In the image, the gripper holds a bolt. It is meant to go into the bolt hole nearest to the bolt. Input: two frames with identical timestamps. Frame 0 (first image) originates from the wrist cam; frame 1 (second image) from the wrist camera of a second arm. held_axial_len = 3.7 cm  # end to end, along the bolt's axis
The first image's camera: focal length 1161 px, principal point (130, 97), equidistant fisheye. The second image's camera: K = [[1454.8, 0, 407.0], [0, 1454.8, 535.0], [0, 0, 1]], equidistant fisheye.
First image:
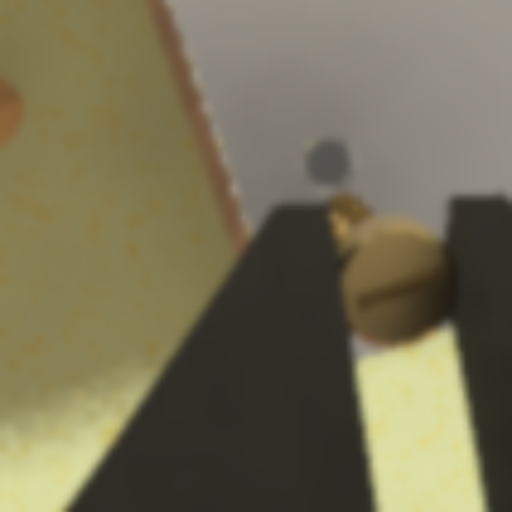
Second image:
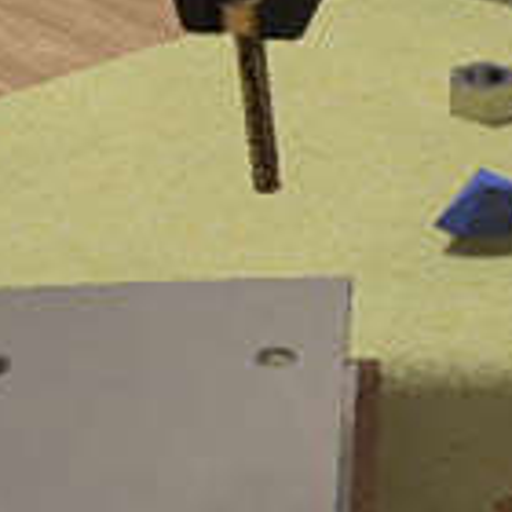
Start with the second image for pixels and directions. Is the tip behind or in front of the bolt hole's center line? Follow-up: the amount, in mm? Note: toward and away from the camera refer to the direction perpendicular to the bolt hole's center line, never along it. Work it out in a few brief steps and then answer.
Tip at (267, 187), bolt hole at (275, 357)
Gap along the axis ≈ 36.7 mm
Pushed straight in, it lands at (282, 358)
Its miss has a component of 1.8 px toward the viewer
Scale that way ≈ 3.11 px/mm
Offset = 1.8 / 3.11 = 0.6 mm
=> In front, 0.6 mm
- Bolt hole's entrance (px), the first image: (329, 164)
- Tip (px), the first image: (343, 215)
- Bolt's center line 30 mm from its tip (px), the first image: (385, 271)
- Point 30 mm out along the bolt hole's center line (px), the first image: (351, 202)
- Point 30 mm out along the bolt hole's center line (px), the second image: (262, 219)
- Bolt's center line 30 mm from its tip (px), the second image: (248, 31)
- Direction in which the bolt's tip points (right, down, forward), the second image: [0.05, 0.71, 0.70]
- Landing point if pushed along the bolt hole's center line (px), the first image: (318, 164)
